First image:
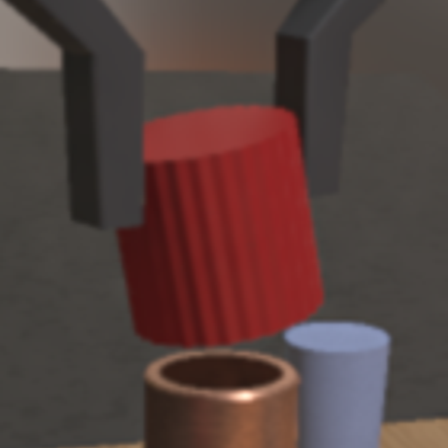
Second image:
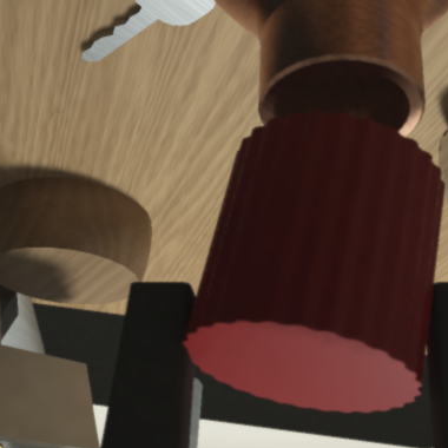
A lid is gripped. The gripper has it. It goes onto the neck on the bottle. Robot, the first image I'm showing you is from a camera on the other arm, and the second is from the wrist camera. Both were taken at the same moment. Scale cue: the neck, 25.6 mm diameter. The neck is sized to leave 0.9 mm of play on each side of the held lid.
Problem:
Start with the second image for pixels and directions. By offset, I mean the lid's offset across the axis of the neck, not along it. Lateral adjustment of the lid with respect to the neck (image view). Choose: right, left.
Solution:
Right
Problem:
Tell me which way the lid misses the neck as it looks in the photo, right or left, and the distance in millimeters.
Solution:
Left, 1 millimeter
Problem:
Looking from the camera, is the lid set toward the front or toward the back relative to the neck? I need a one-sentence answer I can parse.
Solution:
It is set toward the back.
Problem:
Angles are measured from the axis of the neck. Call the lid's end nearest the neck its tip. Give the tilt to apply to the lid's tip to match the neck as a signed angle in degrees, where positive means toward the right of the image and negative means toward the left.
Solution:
-10°
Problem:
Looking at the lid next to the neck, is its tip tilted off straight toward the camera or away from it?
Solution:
Its tip is tilted off away from the camera.
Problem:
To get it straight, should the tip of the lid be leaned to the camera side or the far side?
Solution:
Lean it 4° to the camera side.
